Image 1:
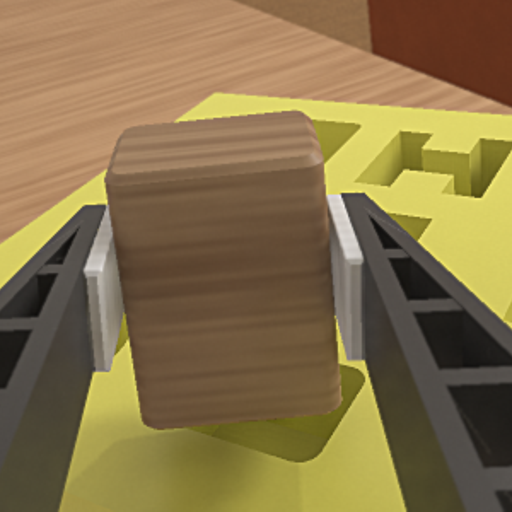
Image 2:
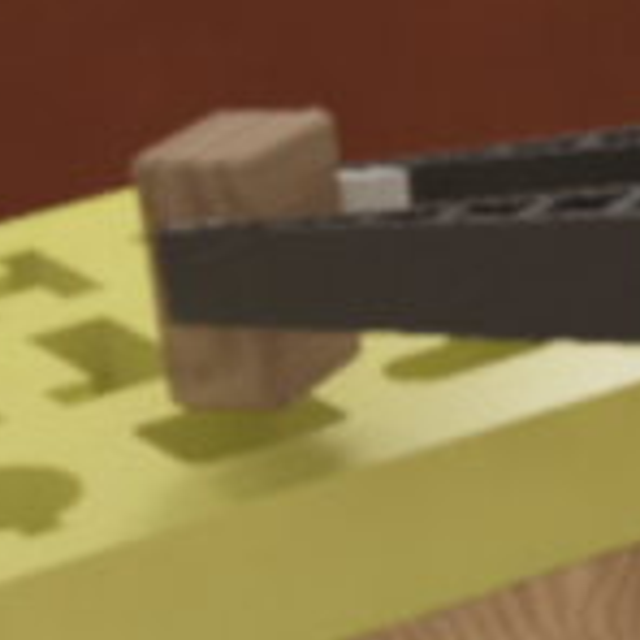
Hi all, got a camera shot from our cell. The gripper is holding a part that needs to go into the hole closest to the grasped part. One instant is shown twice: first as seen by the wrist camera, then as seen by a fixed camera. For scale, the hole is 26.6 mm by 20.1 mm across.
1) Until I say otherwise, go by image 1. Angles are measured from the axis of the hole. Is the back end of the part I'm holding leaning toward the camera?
No.

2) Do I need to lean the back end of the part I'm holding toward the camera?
Yes.

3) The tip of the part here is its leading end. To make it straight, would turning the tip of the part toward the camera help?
No

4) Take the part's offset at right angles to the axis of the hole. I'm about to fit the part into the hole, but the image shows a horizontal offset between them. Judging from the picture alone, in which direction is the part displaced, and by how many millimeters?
Left, 2 mm.

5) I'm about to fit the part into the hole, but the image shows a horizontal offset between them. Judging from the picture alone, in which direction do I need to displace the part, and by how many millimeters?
Right, 2 mm.

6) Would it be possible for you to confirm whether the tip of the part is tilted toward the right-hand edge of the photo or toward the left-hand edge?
It is tilted toward the left-hand edge.

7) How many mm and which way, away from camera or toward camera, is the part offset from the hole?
6 mm toward the camera.

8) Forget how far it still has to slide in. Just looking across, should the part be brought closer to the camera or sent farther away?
farther away

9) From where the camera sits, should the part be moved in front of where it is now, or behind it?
behind

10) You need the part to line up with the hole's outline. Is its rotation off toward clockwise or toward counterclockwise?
It's off toward counterclockwise.
